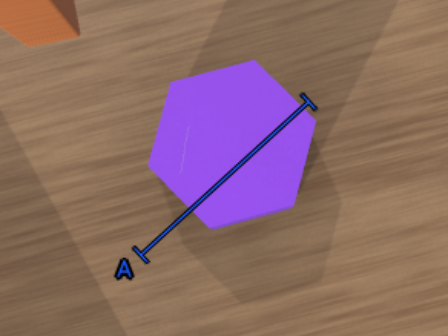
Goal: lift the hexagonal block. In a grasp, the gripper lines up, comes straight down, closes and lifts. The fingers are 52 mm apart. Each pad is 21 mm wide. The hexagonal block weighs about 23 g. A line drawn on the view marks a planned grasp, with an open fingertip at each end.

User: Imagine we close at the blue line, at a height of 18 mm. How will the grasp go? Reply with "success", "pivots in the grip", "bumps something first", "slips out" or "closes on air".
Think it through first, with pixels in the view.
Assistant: Open fingertips: (140, 254) and (308, 101)
Way in: clear.
The fingers overlap it by 8 mm from their tips.
Width at the pads: 34 mm
Once gripped, the pads press on it head-on.
Weight: about 23 g
Center of mass: (232, 148), 4 mm horizontally from the middle of where it's gripped
The pads can hold that.
Answer: success
